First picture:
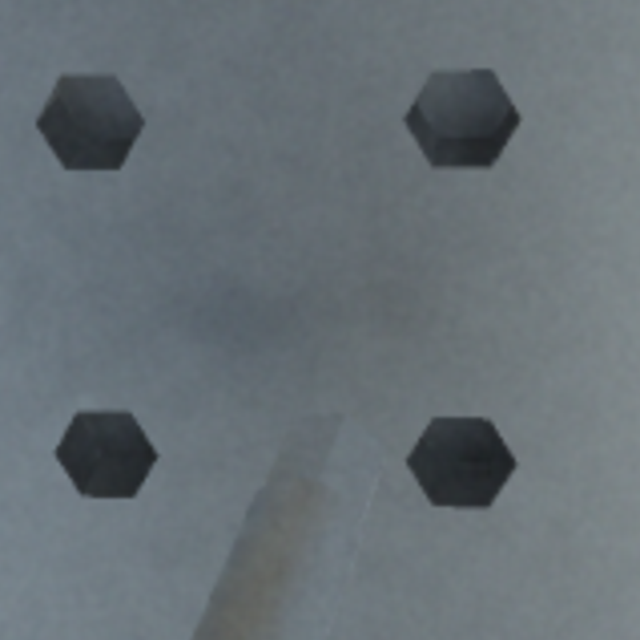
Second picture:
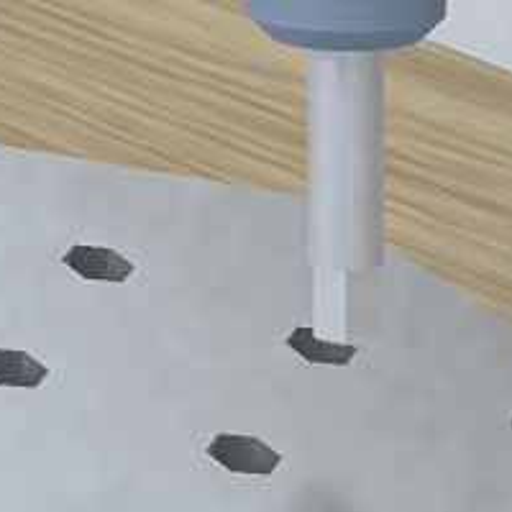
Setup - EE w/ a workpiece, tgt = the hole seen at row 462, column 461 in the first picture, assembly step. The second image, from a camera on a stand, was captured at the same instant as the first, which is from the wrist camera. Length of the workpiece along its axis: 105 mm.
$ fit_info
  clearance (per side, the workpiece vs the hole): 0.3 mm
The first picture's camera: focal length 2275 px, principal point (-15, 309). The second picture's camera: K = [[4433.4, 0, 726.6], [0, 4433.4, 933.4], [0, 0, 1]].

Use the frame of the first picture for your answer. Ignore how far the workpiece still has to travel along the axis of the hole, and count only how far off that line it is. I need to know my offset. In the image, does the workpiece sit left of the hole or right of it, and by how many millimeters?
Left of it, 11 mm

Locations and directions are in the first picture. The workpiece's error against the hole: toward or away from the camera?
Toward

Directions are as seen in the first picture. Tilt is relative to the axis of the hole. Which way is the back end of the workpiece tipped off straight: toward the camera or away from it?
The back end is tipped away from the camera.

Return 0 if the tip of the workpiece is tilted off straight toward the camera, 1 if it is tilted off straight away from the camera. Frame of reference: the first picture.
0

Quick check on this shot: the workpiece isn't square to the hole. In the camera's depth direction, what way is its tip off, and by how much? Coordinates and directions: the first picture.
Toward the camera, 18°

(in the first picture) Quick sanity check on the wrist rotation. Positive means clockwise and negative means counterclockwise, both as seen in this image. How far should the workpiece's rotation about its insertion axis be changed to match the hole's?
14°

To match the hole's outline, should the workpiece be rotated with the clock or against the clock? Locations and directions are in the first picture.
with

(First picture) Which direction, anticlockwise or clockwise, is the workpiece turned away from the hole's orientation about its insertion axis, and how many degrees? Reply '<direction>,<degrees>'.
anticlockwise,14

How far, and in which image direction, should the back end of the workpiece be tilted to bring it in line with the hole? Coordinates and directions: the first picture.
9° to the right

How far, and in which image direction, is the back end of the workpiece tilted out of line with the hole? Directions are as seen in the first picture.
9° to the left

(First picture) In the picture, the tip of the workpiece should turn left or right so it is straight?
left
